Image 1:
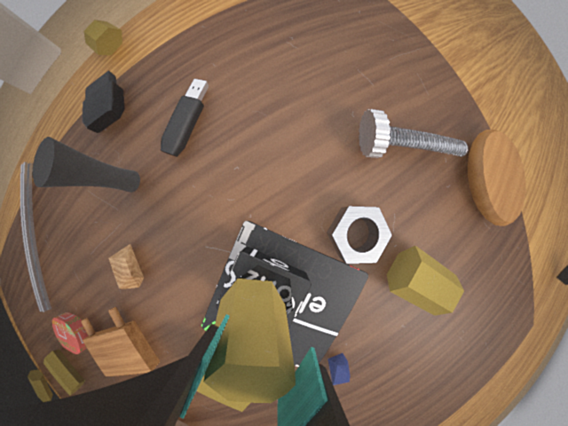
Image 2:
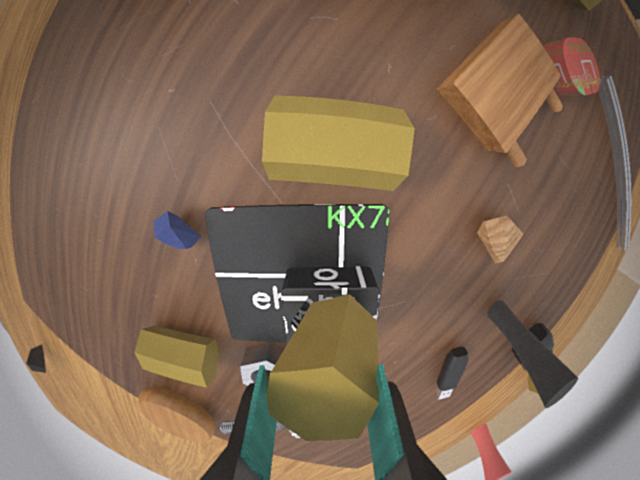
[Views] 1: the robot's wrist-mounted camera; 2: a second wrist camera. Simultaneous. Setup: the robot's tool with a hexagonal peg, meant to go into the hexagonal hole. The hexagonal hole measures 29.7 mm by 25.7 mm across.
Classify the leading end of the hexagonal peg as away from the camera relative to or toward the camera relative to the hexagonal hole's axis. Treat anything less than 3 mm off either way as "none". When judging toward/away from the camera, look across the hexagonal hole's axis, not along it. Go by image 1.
none

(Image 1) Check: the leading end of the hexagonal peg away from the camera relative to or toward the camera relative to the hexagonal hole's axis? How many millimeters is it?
1 mm away

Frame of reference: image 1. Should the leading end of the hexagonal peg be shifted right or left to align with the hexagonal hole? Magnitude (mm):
3 mm right

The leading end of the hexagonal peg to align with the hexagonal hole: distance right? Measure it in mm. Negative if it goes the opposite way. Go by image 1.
3

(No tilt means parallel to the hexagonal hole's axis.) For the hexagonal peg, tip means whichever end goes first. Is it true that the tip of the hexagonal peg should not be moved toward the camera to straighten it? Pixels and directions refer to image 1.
Yes

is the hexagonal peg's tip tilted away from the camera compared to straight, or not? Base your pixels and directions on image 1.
no

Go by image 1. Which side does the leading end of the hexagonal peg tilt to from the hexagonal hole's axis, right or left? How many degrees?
9 degrees left

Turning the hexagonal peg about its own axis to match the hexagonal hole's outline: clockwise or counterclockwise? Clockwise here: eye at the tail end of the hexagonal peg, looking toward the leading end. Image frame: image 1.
clockwise

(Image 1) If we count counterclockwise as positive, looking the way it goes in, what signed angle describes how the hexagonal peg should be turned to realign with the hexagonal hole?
-18°

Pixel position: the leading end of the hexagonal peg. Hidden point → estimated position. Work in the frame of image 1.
(252, 302)

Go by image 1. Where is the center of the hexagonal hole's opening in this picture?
(262, 297)

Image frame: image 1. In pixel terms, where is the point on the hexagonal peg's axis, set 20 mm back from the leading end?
(251, 338)

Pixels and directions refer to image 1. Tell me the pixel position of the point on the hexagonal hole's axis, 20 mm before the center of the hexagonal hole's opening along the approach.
(257, 317)

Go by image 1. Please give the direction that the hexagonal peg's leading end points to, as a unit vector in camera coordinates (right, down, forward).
[-0.09, -0.28, 0.95]

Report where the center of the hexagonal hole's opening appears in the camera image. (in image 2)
(330, 322)

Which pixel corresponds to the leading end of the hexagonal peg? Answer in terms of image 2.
(339, 328)

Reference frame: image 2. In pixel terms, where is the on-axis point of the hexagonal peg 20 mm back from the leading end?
(331, 360)

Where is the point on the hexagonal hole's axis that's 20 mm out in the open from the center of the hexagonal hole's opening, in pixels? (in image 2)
(332, 363)

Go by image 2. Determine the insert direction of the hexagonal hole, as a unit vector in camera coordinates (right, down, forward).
[0.00, -0.37, 0.93]

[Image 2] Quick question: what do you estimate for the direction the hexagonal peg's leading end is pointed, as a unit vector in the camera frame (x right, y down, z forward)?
[0.19, -0.14, 0.97]

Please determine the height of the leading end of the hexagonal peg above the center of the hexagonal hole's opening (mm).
5

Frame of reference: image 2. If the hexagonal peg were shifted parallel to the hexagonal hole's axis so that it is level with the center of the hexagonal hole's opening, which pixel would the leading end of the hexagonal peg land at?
(338, 319)

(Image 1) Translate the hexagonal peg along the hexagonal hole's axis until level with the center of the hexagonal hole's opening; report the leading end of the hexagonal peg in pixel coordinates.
(254, 298)

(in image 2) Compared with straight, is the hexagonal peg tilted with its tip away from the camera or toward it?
It's tilted with its tip away from the camera.

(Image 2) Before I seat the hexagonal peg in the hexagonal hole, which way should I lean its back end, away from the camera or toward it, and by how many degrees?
Away from the camera, by 15 degrees.
